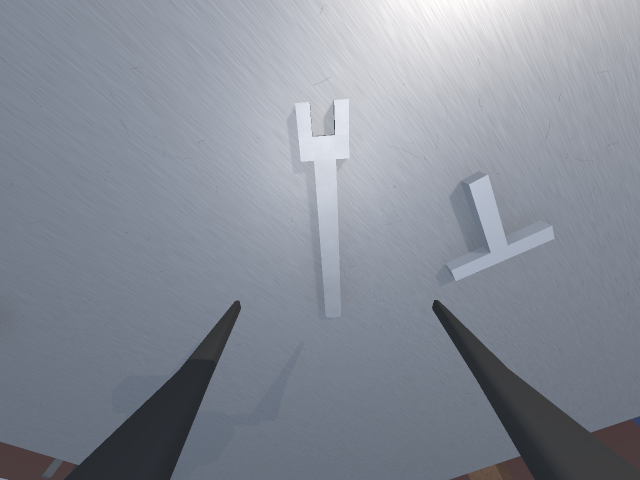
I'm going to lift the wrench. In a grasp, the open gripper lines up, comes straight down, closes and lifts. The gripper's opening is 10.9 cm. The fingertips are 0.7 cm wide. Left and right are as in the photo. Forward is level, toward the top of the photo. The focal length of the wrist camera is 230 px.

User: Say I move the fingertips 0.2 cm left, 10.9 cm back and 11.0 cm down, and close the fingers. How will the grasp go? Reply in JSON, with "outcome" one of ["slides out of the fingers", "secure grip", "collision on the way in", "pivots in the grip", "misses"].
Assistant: {"outcome": "pivots in the grip"}

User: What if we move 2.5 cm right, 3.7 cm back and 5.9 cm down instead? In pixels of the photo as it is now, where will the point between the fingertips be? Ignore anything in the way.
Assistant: [359, 288]

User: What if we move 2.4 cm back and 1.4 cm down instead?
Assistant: [334, 317]

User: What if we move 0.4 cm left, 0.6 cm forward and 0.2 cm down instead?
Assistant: [330, 292]

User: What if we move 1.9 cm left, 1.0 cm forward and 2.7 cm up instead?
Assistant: [297, 331]
